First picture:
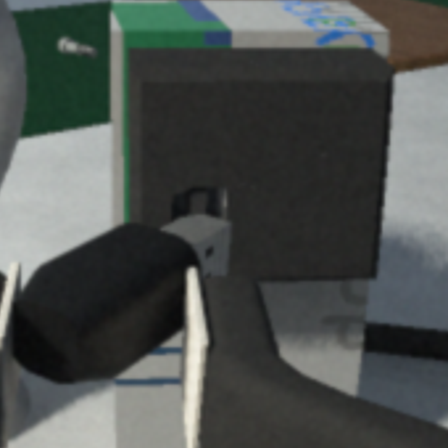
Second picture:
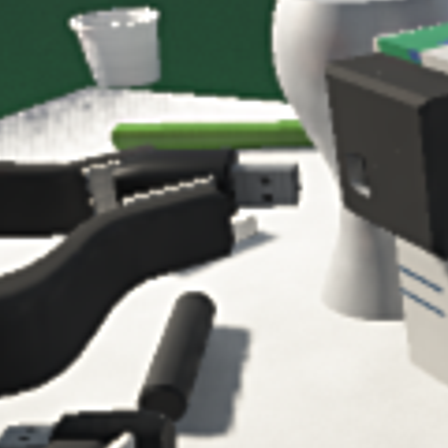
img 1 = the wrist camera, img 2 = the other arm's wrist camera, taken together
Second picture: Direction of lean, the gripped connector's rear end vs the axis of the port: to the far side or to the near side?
far side
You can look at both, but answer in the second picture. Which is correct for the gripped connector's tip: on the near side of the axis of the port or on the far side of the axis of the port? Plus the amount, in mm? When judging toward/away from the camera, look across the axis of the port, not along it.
near side, 0.3 mm
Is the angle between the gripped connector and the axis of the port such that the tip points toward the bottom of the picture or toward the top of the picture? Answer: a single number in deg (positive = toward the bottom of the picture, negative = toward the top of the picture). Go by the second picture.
14
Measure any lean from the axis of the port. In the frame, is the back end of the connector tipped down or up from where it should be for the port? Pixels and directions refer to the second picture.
up
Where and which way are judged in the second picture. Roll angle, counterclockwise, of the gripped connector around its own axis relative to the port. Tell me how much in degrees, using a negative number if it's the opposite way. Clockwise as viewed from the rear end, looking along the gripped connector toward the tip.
-3
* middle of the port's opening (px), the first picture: (198, 214)
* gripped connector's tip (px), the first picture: (205, 243)
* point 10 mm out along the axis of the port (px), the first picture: (204, 243)
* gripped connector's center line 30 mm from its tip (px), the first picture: (63, 330)
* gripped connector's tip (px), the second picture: (298, 181)
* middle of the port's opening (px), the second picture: (357, 172)
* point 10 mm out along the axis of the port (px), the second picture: (313, 184)
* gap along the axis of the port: 13.1 mm
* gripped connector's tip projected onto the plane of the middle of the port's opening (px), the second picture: (355, 166)
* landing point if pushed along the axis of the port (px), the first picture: (197, 206)
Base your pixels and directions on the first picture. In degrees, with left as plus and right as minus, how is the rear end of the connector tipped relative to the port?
+33°
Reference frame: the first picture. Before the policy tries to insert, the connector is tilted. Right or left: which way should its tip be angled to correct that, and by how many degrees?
Left, 33 degrees
